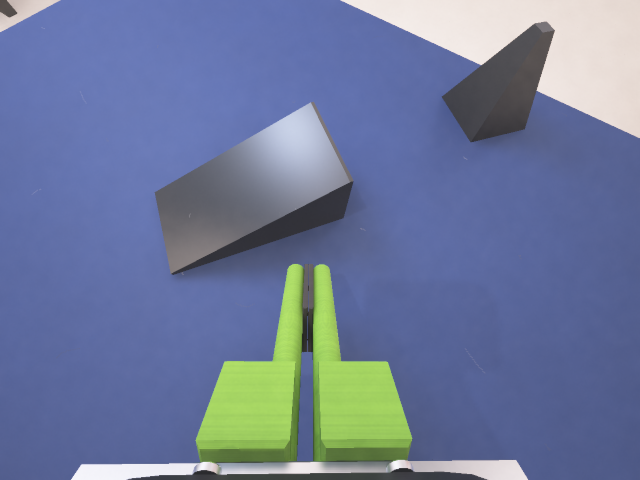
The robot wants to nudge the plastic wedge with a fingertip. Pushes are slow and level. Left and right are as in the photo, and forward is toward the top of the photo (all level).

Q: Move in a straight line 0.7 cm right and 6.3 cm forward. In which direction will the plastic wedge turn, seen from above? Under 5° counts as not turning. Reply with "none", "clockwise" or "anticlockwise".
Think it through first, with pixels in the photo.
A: The push goes from (308, 282) to (322, 177).
In the photo, it goes mostly up.
The center of mass is at (270, 187). Projected to the push's height, it's at (268, 175).
The push's line passes right of the center of mass.
Pushing up, right of the center of mass, turns it counterclockwise.
Answer: anticlockwise

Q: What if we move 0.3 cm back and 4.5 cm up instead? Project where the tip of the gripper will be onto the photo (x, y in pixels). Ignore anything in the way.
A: (309, 260)

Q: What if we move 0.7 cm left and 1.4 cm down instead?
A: (296, 288)

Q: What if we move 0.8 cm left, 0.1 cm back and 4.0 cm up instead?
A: (287, 258)

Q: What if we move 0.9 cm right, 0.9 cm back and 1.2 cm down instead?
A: (325, 304)
